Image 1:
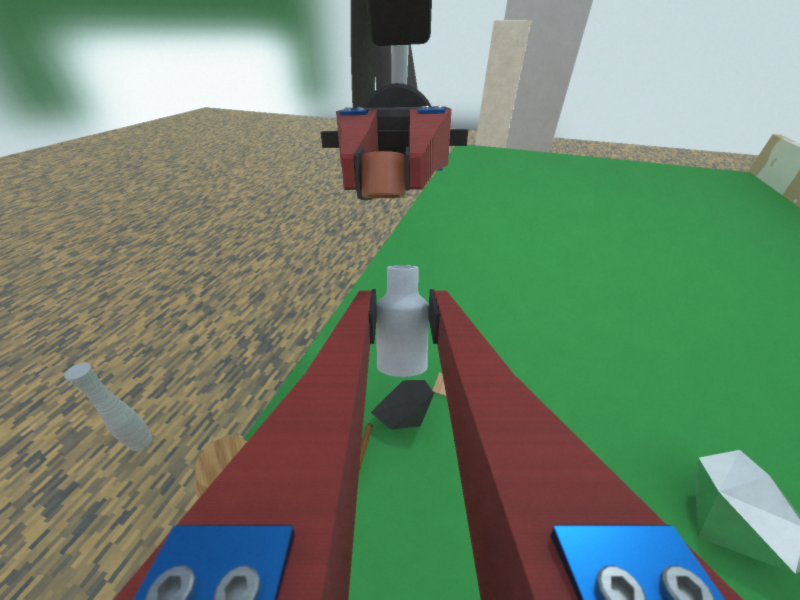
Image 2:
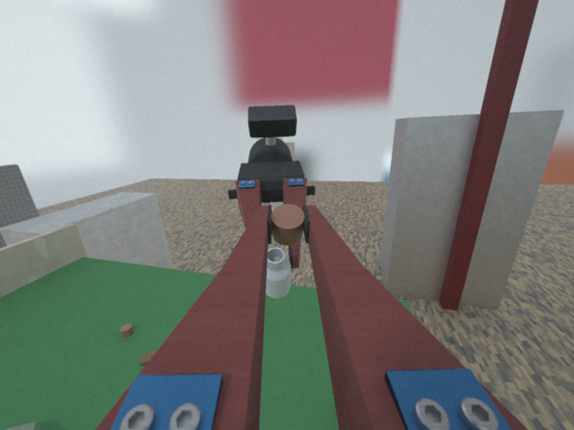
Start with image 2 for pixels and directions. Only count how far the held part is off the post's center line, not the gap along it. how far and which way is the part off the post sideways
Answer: 8 mm right
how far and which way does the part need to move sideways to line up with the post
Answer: 8 mm left
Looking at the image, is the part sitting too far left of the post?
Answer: No
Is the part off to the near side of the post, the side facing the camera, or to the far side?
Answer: near
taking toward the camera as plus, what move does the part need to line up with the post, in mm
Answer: -4 mm
